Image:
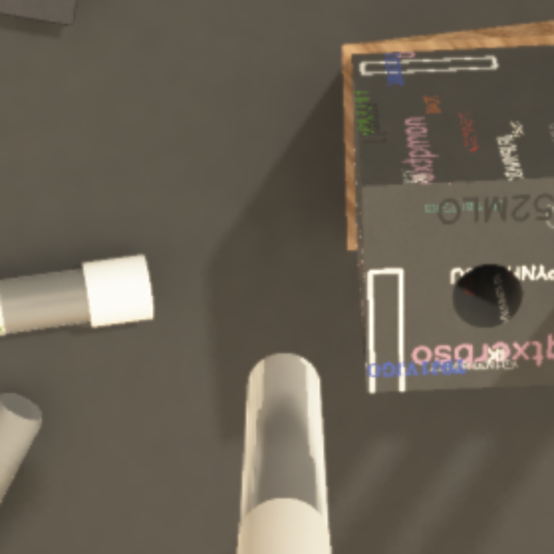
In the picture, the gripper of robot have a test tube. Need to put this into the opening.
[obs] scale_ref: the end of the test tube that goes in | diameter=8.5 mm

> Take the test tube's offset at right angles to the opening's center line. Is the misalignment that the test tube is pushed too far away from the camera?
No
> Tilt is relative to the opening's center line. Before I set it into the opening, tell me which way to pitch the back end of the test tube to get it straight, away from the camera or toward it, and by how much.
Away from the camera by 12°
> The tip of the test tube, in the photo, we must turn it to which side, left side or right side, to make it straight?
right
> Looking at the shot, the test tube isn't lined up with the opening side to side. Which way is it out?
Left
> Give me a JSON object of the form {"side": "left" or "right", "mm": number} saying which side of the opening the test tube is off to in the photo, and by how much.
{"side": "left", "mm": 26.6}
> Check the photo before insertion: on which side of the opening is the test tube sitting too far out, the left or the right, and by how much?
The left, 26.6 mm
